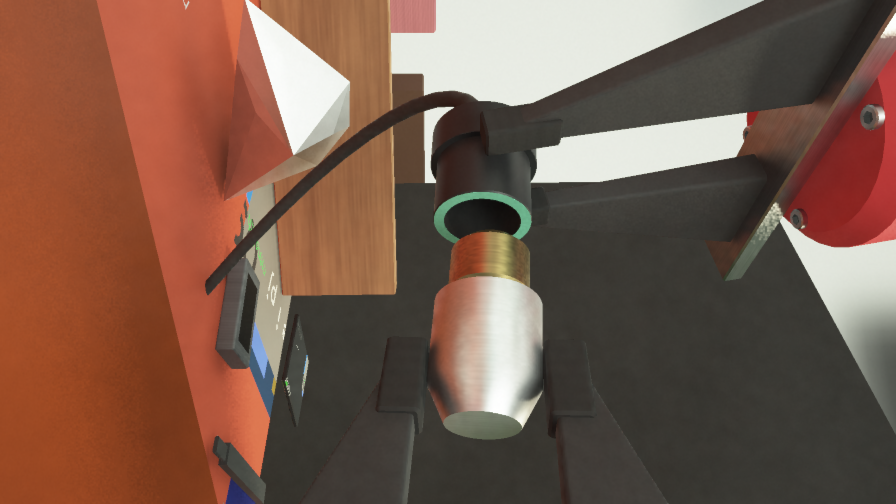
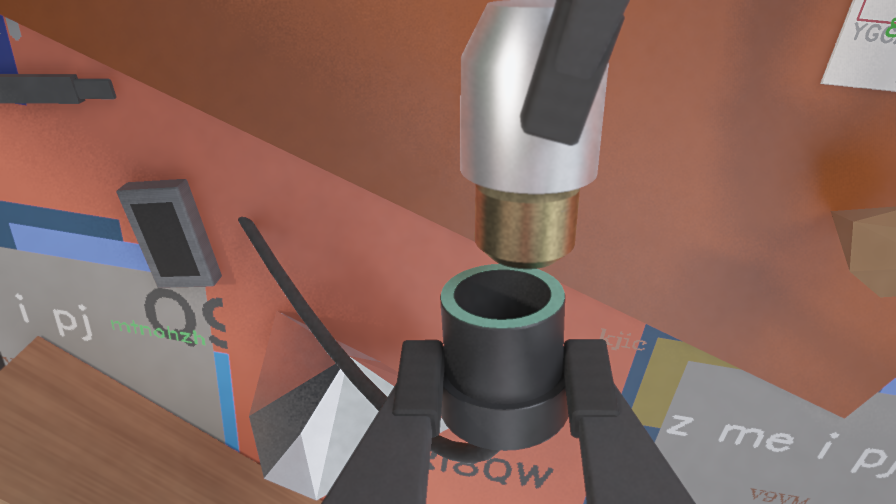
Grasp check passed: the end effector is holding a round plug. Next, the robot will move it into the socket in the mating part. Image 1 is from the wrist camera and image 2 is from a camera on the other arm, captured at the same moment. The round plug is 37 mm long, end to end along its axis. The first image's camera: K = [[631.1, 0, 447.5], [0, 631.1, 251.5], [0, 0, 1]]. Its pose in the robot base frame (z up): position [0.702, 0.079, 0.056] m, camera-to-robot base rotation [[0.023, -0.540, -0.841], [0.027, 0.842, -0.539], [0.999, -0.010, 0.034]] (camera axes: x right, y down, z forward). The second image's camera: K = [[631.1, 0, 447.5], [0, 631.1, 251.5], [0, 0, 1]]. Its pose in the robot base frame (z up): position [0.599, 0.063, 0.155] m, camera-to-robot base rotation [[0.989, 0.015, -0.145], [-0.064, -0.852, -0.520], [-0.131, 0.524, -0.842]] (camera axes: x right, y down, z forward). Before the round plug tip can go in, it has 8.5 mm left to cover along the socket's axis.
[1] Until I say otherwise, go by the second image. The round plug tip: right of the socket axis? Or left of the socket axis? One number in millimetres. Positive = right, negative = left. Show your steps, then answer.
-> Tip at (523, 253), socket at (502, 293)
Gap along the axis ≈ 8.5 mm
Pushed straight in, it lands at (523, 298)
Its miss has a component of 21.5 px right
Scale that way ≈ 6.0 px/mm
Offset = 21.5 / 6.0 = 3.6 mm
So: 3.6
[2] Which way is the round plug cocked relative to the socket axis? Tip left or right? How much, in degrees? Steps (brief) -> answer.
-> Tip at (523, 253)
30 mm back along its center line: (533, 59)
If it were straight, that would be at (523, 60)
The difference has a component of 10.1 px right
At about 7.28 px/mm, that's 10.1 / 7.28 = 1.4 mm
Its tail end leans asin(1.4 / 30) = 3° that way, so its tip points left
So: Left, 3°
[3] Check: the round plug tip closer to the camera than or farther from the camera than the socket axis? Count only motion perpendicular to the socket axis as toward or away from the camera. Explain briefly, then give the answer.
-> The second image: tip at (523, 253), socket at (502, 293)
The first image: tip at (491, 246), socket at (482, 222)
Let g be the gap along the axis, d the offset away from the second image's camera, and s the offset to the right in the second image
s ≈ 3.6 mm
In the second image it looks 6.3 mm out along the axis: 0.86 g + 0.52 d - 0.01 s = 6.3
In the first image it looks 1.8 mm across the axis (right is positive): -1.0 d + 0.01 s = 1.8
Solving: g = 8.4 mm, d = -1.8 mm
So: Closer
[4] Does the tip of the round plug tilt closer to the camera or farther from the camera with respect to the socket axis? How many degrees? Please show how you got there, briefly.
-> Tip at (523, 253)
30 mm back along its center line: (533, 59)
If it were straight, that would be at (523, 60)
The difference has a component of 1.3 px farther from the camera
At about 1.4 px/mm, that's 1.3 / 1.4 = 0.9 mm
Its tail end leans asin(0.9 / 30) = 2° that way, so its tip points closer to the camera
So: Closer, 2°
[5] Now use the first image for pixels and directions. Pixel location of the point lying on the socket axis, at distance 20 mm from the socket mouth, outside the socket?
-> (480, 304)
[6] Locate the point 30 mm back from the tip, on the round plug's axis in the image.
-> (484, 385)
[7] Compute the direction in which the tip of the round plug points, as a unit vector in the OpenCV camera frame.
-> [0.08, -0.81, 0.58]
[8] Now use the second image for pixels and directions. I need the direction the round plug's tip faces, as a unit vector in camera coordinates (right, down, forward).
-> [0.01, 0.90, 0.43]
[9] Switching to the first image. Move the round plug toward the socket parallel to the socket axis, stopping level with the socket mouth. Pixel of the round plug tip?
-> (491, 212)
